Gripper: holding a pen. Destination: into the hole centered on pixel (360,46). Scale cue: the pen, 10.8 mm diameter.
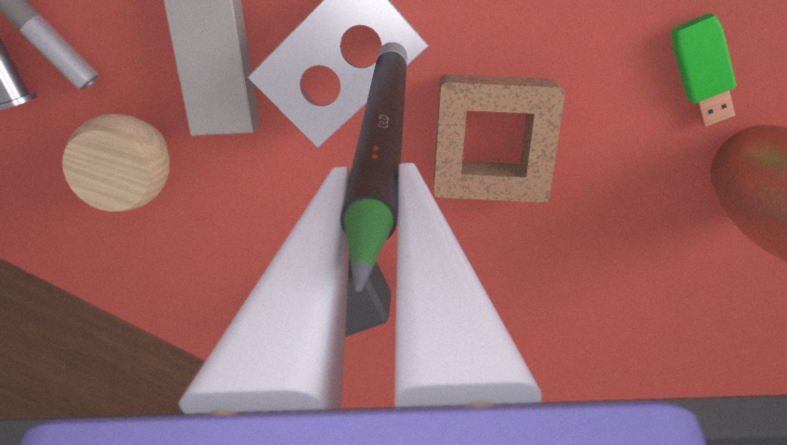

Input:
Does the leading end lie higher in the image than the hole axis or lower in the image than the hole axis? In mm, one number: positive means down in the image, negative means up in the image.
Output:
3
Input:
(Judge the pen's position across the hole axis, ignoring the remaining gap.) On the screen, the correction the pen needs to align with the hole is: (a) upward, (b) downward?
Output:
(a) upward
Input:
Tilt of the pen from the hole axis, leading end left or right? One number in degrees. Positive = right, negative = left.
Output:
-1
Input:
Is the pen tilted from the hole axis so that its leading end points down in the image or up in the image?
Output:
Up
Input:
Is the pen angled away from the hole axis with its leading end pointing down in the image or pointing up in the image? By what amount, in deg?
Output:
Up, 5 degrees
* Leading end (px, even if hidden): (392, 56)
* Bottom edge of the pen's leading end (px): (392, 68)
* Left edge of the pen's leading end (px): (380, 56)
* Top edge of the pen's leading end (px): (392, 44)
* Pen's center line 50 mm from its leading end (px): (386, 98)
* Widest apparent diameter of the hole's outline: 44 px
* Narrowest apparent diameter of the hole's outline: 42 px
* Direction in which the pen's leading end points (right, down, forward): [0.03, -0.48, 0.88]
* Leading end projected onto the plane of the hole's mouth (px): (392, 55)
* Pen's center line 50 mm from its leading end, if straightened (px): (384, 84)
